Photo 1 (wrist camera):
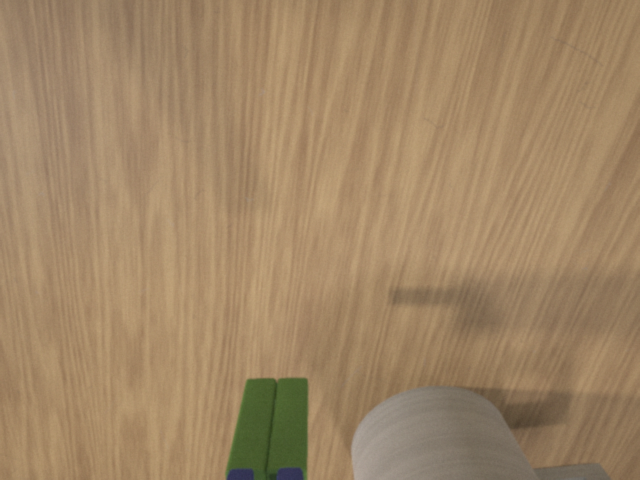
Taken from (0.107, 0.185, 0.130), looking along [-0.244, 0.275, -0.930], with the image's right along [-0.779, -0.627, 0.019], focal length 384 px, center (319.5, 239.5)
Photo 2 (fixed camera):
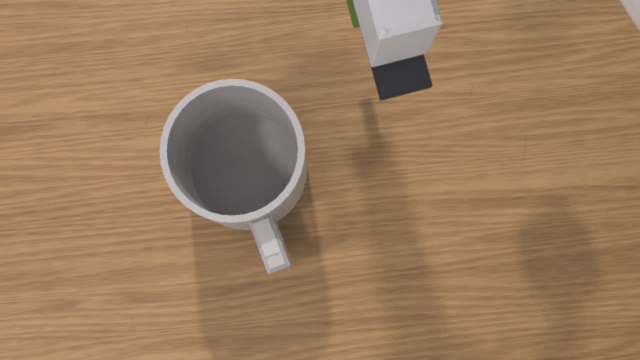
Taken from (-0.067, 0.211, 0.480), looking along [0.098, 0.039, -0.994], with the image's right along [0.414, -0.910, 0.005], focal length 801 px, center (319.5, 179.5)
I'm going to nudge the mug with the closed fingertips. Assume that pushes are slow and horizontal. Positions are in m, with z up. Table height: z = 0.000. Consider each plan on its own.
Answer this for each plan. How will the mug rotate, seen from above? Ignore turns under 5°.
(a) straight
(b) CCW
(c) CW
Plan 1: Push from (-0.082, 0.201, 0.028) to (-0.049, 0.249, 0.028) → a
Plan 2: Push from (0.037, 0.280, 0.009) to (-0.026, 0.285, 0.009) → b
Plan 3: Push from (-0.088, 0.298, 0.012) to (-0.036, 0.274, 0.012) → c
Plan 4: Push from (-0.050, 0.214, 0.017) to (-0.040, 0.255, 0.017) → a
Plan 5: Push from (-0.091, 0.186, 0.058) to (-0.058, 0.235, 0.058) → a
